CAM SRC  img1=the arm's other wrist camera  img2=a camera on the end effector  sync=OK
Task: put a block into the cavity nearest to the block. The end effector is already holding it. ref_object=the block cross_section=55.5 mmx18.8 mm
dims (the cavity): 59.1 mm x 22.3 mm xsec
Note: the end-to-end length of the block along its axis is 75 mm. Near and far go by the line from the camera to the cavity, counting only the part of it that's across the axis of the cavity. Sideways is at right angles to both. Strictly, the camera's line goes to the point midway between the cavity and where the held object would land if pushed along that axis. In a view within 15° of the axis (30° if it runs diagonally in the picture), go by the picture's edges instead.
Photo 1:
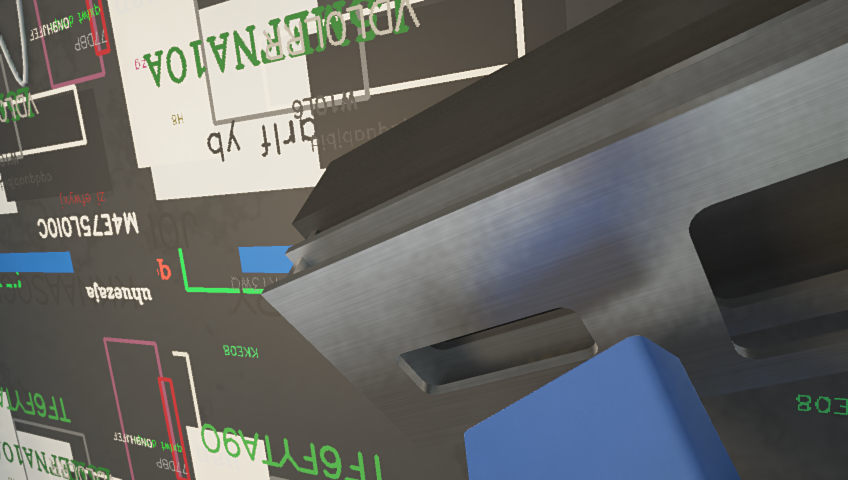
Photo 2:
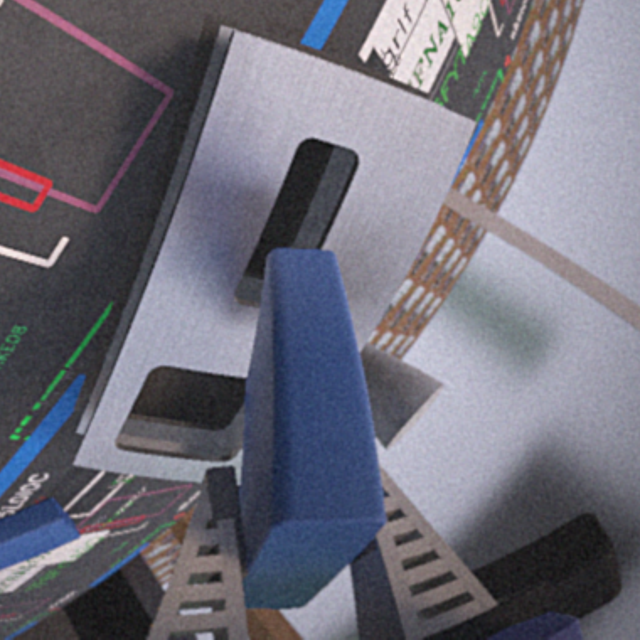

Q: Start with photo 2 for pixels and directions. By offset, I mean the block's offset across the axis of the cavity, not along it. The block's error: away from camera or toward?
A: Away from the camera.
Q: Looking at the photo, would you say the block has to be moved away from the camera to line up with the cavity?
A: No
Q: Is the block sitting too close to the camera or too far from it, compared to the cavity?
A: Too far
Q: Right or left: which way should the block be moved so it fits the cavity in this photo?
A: right
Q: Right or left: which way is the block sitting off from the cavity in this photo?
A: left
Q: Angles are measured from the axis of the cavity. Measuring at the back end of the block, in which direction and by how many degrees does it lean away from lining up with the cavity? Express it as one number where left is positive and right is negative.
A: +12°
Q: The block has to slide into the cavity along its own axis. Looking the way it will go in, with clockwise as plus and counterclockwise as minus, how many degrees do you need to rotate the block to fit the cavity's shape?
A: +18°
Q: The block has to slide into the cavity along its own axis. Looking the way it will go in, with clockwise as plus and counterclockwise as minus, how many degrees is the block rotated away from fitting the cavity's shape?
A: -18°
